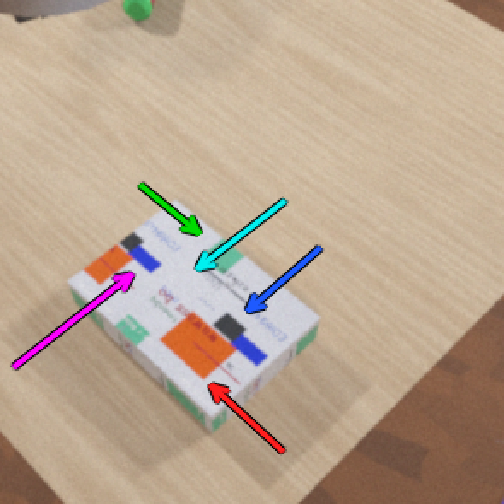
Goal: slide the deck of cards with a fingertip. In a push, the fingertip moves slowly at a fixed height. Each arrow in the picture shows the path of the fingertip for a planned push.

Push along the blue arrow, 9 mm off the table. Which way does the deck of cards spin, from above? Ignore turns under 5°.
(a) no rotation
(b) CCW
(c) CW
c
